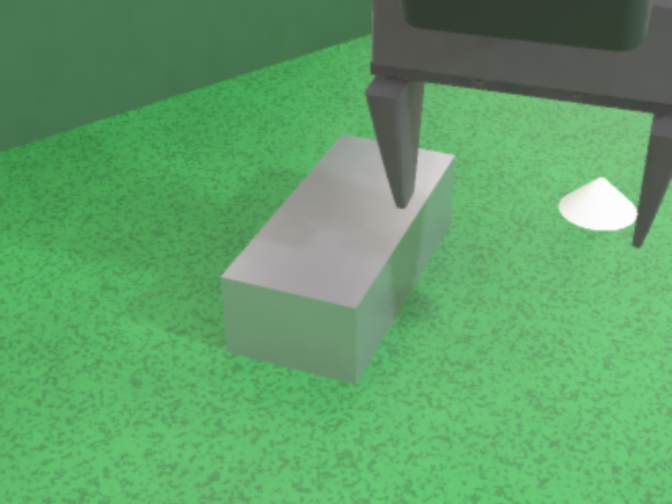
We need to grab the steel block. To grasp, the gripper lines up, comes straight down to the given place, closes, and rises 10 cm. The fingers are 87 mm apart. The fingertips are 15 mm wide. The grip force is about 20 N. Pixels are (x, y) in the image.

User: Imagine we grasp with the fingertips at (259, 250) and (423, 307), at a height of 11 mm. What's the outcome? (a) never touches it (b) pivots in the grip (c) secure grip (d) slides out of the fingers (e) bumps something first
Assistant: b
